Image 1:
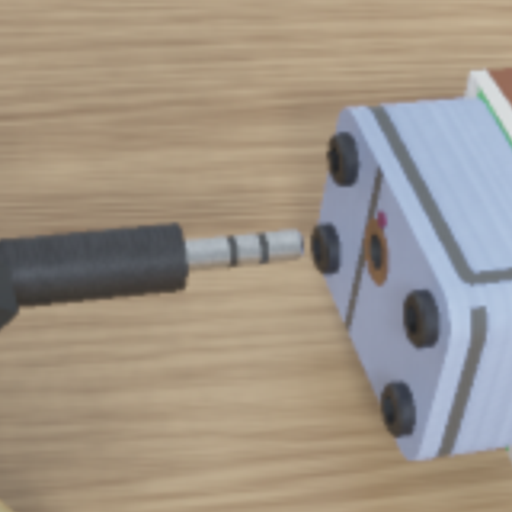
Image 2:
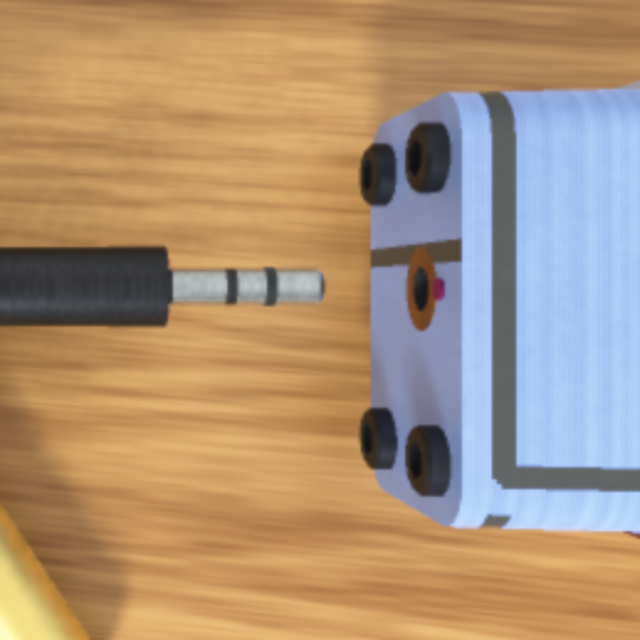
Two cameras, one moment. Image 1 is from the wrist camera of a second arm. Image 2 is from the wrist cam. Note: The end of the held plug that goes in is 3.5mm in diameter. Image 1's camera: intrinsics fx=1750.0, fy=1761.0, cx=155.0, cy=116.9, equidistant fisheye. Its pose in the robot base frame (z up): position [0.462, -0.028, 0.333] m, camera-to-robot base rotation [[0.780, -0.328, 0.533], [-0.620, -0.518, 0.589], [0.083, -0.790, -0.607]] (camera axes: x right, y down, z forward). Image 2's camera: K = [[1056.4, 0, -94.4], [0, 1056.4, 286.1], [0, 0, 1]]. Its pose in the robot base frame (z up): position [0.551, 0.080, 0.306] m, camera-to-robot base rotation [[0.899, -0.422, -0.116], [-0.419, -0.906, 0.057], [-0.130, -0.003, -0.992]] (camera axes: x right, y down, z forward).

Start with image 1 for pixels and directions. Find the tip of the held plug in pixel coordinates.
(300, 244)
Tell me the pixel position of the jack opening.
(376, 252)
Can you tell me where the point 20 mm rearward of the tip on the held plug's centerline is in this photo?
(125, 262)
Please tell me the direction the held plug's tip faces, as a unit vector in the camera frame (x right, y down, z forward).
[0.97, -0.08, 0.23]
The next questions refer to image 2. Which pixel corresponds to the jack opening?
(421, 289)
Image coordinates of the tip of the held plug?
(321, 286)
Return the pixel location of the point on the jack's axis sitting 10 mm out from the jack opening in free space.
(308, 289)
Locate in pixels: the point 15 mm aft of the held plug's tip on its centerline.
(154, 286)
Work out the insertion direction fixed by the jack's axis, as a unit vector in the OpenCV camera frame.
[0.99, 0.00, -0.13]
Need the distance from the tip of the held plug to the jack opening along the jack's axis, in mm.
9.4
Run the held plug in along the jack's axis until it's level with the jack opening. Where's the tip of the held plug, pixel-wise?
(429, 286)
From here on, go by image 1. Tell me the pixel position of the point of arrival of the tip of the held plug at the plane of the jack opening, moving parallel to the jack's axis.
(378, 236)
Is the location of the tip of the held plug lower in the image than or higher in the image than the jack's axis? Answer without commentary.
Higher
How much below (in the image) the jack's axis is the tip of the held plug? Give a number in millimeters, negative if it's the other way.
-1.7
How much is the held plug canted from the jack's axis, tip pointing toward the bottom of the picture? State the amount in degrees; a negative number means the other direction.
0
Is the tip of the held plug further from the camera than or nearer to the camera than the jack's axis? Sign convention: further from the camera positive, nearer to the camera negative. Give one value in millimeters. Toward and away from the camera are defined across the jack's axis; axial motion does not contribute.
-1.3
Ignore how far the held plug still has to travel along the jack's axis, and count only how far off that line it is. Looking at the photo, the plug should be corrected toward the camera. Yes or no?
No
